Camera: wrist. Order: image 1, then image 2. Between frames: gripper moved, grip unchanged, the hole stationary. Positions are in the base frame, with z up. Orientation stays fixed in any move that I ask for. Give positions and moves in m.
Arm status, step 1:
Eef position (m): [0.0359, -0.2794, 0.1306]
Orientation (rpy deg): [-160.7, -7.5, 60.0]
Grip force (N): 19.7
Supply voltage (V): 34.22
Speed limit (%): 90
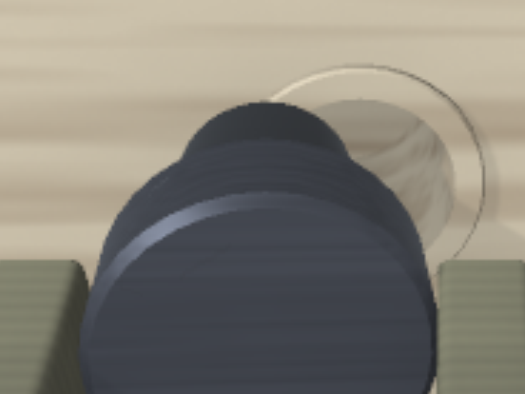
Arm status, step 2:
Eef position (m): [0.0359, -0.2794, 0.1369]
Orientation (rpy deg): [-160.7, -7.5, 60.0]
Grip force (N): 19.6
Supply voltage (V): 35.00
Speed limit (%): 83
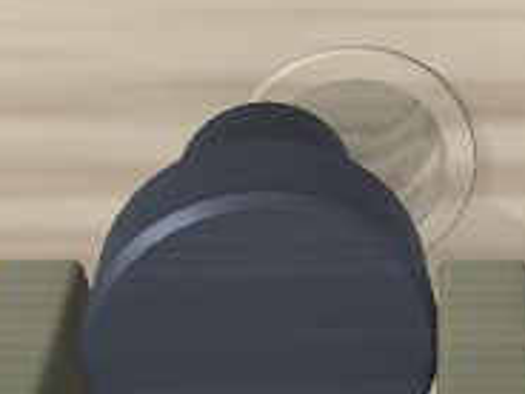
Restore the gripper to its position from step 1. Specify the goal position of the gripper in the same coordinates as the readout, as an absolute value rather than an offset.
[0.0359, -0.2794, 0.1306]

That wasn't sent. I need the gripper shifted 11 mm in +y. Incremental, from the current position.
[0.0000, 0.0110, 0.0000]
